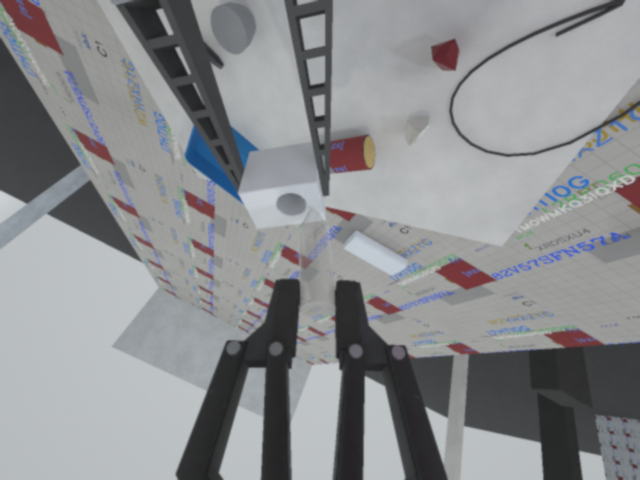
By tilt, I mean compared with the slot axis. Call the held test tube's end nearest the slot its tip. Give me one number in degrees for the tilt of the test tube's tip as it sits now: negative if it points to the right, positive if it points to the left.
+3°
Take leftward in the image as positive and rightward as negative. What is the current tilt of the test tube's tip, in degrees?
3°
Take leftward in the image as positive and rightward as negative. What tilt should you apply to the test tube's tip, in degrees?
-3°
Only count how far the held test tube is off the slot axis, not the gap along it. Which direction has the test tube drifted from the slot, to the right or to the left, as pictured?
It has drifted to the right.
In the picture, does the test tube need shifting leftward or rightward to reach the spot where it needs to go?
It needs shifting leftward.
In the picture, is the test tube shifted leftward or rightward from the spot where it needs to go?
It's shifted rightward.
